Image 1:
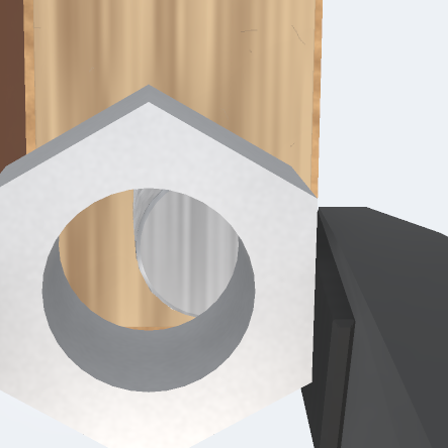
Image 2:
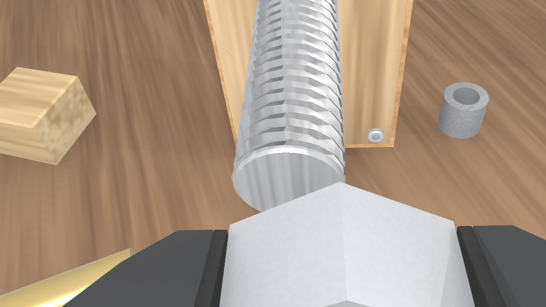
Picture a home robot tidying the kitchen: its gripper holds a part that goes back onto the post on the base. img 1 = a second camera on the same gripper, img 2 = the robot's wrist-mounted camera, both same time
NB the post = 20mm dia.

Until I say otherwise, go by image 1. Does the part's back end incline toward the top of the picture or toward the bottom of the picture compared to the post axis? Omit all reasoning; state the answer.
Down

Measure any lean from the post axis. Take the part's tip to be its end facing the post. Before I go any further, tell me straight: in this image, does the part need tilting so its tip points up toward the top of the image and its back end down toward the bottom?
No

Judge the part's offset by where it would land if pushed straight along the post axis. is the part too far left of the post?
yes

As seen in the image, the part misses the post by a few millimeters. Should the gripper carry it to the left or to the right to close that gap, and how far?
To the right, 8.2 mm

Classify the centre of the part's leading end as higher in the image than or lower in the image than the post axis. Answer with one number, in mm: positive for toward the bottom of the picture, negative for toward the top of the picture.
-3.0
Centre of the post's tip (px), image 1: (211, 247)
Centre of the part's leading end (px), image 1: (148, 245)
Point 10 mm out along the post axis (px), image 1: (218, 267)
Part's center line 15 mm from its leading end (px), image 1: (148, 285)
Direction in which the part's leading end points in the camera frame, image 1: [0.00, -0.18, 0.98]
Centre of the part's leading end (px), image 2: (338, 255)
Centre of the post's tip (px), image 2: (288, 187)
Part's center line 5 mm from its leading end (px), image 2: (340, 284)
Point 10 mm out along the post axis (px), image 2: (286, 238)
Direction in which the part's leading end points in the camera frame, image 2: [0.04, -0.73, 0.69]
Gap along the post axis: 11.3 mm
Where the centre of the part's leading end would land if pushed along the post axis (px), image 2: (336, 197)
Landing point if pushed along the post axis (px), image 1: (147, 224)
